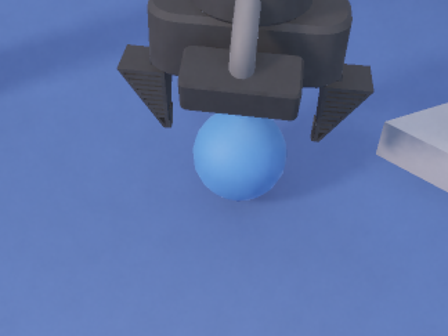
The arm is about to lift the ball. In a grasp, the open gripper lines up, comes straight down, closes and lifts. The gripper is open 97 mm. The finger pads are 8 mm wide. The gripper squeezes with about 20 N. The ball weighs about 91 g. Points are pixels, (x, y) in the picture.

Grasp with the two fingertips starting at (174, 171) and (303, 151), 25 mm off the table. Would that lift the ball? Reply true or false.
true
